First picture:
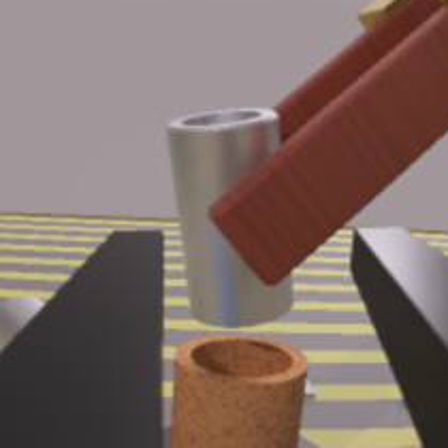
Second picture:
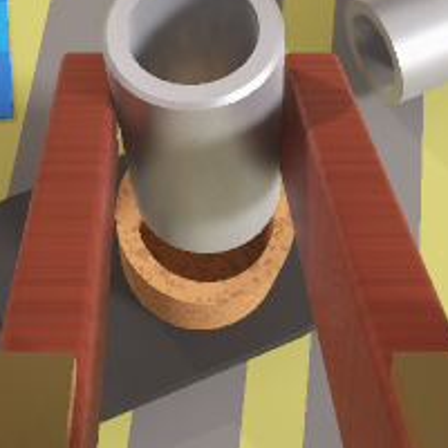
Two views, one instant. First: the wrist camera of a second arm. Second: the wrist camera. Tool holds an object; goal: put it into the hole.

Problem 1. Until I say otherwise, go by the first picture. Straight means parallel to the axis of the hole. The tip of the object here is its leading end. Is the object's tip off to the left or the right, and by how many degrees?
The right, 9°
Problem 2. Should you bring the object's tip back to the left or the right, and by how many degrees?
The left, 9°
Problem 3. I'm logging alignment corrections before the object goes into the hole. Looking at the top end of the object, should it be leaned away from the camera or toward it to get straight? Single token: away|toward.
away
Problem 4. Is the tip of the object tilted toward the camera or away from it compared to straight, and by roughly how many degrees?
Away from the camera, 8°
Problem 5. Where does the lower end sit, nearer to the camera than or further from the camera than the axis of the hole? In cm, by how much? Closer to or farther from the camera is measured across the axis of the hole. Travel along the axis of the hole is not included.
0.08 cm nearer
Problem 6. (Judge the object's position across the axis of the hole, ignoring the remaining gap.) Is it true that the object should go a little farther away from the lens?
Yes
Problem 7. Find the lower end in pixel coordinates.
(242, 304)
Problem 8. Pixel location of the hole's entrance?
(241, 357)
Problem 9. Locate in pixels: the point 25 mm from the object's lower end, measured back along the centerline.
(233, 220)
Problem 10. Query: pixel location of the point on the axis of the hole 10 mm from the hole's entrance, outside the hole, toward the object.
(244, 324)
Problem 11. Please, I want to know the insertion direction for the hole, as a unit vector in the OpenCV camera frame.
[-0.04, 0.98, 0.20]
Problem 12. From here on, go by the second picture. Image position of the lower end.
(206, 184)
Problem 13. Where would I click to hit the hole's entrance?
(205, 211)
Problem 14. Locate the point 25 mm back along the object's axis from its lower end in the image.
(200, 119)
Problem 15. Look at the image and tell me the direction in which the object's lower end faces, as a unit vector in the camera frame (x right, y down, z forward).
[0.08, 0.62, 0.78]
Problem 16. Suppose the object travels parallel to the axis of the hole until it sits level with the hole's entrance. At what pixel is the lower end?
(203, 206)
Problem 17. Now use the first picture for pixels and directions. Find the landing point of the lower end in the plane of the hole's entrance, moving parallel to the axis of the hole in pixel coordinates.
(238, 358)
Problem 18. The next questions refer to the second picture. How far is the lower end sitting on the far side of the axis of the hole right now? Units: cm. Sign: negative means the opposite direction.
0.11
